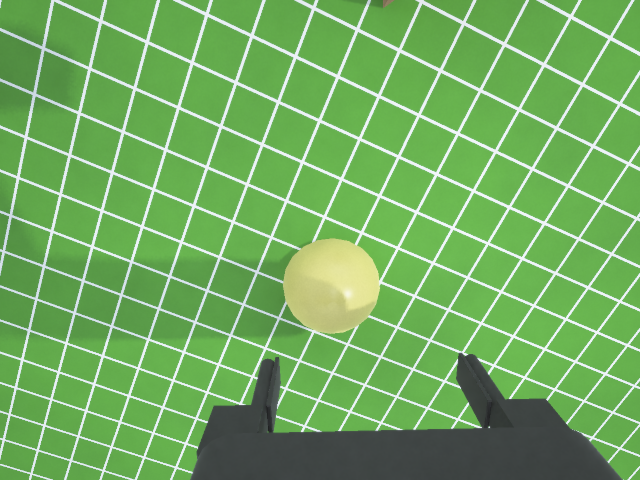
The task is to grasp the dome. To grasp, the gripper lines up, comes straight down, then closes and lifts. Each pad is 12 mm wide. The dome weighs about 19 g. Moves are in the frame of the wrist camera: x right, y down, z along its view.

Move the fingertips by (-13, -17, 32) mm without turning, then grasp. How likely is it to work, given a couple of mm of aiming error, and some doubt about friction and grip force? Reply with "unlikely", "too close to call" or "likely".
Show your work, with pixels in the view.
Open fingertips: (260, 310) and (405, 307)
Their height above the table: 17 mm
Way in: clear.
The fingers overlap it by 8 mm from their tips.
They meet a corner or a slope.
That's too steep for friction to hold.
Answer: unlikely
